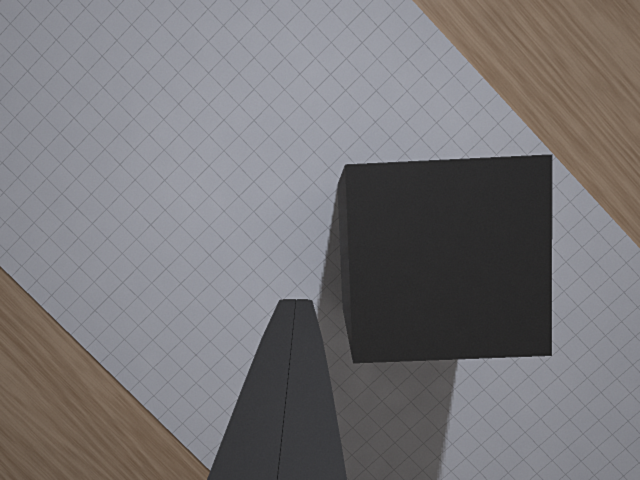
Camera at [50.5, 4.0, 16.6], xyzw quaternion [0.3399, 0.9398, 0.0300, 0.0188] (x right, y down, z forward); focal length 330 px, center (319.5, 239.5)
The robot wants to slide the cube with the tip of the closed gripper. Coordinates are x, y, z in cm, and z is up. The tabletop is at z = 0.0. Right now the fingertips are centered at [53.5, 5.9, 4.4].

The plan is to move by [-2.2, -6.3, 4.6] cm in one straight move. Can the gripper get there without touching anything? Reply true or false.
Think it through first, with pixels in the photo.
Path of the gripper's tip: [297, 308] to [171, 88]
Height above the table: 4.4 cm to 9.1 cm
Nothing is in the way.
Answer: true

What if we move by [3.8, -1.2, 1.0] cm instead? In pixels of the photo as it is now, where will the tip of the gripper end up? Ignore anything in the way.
[187, 359]

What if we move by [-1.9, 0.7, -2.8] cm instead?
[345, 277]

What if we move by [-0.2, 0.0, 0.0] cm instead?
[301, 305]

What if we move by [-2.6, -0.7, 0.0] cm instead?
[338, 251]
